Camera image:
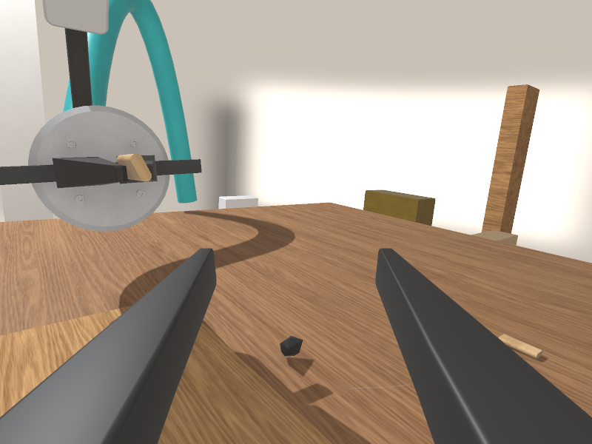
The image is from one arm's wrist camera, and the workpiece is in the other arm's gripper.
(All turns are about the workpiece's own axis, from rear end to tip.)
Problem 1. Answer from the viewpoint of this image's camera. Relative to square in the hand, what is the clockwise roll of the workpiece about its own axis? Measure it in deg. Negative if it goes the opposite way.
-22
